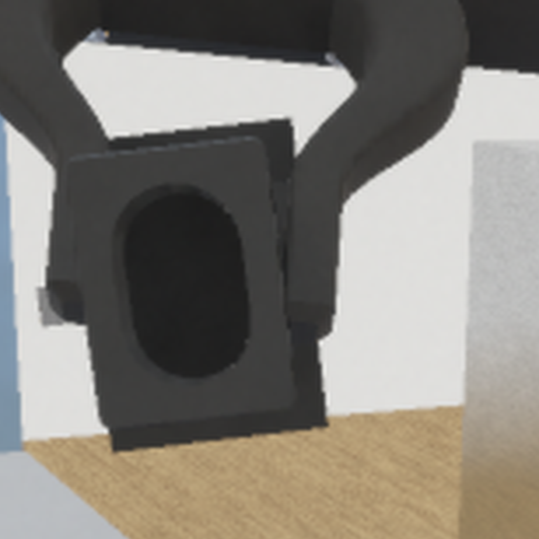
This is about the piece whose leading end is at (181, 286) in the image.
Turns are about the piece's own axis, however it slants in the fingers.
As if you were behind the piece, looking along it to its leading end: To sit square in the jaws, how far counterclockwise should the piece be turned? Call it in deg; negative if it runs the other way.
11
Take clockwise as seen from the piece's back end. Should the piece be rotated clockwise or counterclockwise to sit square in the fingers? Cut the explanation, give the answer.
counterclockwise
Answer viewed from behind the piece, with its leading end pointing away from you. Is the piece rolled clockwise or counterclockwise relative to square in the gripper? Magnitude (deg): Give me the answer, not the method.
clockwise, 11°
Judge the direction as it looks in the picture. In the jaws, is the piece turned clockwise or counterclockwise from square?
counterclockwise
